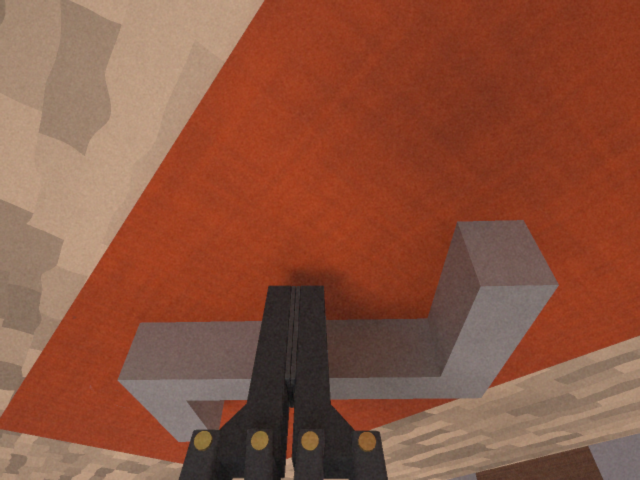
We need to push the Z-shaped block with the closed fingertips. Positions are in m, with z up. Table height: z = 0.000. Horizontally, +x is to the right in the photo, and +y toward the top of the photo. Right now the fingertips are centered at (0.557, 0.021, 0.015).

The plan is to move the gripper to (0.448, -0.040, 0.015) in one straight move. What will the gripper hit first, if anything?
The Z-shaped block

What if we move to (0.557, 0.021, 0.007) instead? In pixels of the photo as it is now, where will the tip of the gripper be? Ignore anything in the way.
(298, 288)

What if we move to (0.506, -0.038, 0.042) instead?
(186, 427)

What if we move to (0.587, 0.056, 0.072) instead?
(411, 429)
